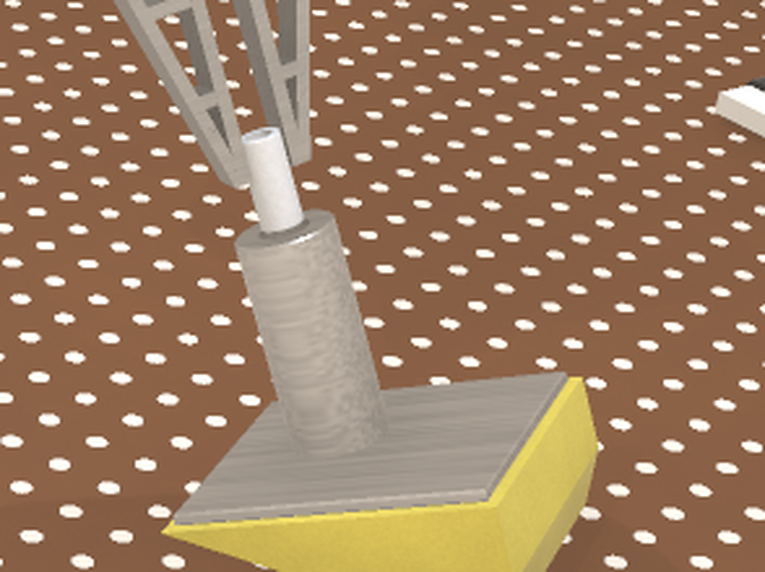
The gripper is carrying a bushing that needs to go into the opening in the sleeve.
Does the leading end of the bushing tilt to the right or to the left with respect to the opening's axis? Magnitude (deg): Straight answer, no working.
0°
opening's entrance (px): (283, 228)
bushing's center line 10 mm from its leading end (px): (268, 171)
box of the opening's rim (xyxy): [258, 218, 309, 239]
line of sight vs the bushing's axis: 73°
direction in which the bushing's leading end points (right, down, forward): [0.29, 0.88, 0.37]
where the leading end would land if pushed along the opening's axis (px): (283, 228)
